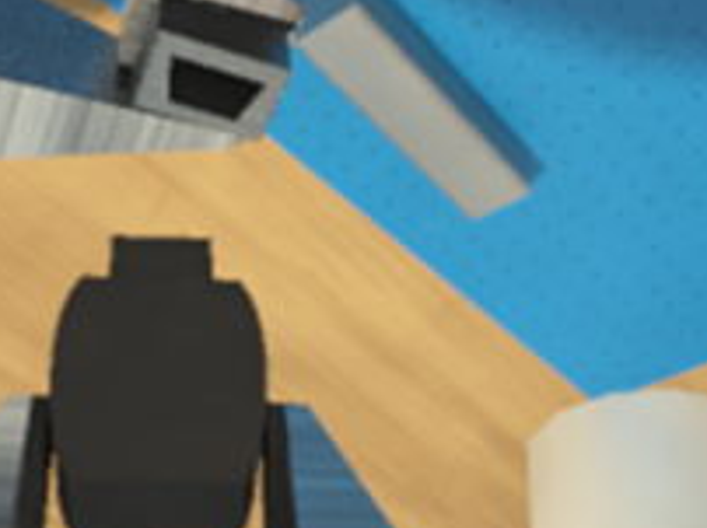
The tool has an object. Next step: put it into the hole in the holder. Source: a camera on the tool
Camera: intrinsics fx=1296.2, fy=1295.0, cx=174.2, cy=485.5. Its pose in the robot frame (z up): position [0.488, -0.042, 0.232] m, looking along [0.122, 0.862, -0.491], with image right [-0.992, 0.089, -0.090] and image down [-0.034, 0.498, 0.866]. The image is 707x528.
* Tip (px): [161, 253]
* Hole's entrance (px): [210, 90]
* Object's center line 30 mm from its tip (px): [156, 471]
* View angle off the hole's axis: 33 deg
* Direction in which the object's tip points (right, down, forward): [0.01, -0.78, 0.63]
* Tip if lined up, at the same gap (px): [212, 241]
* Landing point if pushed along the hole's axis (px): [165, 102]
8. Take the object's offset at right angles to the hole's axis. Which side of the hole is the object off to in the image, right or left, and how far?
Left, 5 mm
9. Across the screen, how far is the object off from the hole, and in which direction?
5 mm to the left
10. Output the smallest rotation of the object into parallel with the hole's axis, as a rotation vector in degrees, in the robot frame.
[1, 0, 0]
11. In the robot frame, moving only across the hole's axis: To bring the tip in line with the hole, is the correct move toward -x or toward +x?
-x
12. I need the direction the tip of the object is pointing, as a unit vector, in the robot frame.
[0.09, 0.15, -0.98]
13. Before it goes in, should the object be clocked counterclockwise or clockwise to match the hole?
clockwise
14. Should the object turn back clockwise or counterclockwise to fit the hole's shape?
clockwise
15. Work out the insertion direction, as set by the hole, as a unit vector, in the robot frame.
[0.09, 0.17, -0.98]
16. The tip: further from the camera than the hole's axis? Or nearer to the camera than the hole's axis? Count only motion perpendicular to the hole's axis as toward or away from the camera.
Further
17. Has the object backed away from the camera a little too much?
Yes
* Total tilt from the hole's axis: 1 deg
